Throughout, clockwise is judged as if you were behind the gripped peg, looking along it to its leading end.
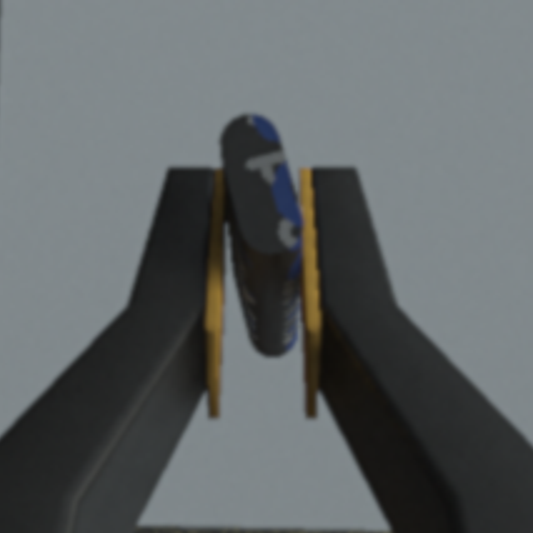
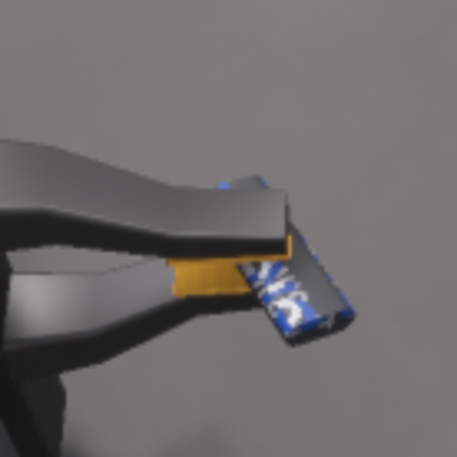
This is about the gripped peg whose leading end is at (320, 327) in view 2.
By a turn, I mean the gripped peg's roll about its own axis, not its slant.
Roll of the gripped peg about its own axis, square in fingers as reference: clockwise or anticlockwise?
anticlockwise
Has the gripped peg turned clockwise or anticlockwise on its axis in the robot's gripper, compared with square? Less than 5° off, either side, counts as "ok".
anticlockwise
